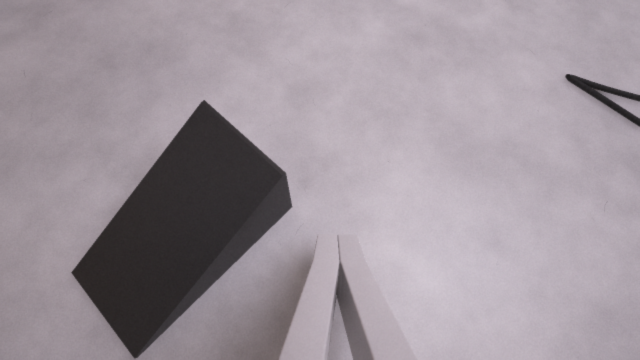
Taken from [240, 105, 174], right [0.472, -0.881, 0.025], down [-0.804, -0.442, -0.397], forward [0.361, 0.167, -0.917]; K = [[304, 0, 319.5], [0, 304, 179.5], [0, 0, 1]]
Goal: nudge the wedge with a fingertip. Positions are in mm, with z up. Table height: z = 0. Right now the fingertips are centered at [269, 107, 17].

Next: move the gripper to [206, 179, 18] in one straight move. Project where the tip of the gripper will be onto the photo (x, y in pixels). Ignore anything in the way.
[139, 298]

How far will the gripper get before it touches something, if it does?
About 48 mm

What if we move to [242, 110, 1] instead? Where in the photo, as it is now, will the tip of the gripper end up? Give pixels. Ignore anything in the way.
[305, 302]

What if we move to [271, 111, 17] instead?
[329, 246]

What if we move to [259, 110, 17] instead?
[321, 268]

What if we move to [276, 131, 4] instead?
[301, 226]

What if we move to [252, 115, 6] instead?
[305, 279]
